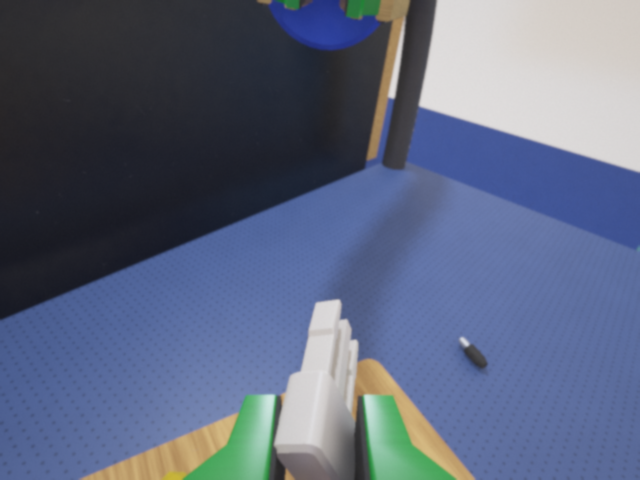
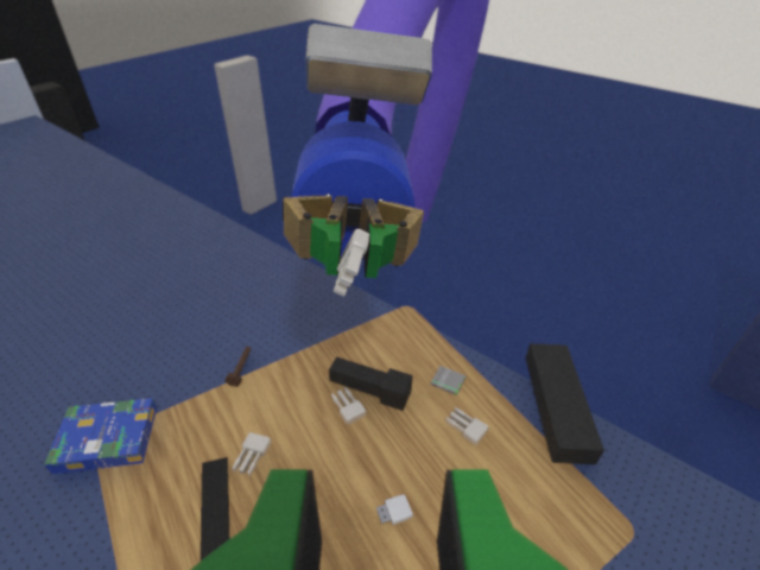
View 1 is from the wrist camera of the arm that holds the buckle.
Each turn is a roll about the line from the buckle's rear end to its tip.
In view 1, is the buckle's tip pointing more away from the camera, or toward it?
Away

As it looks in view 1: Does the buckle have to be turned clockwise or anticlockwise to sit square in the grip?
Clockwise

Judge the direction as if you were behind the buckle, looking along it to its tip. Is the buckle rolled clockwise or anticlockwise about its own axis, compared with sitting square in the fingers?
Anticlockwise

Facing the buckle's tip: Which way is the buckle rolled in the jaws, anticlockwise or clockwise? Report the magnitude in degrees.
19° clockwise
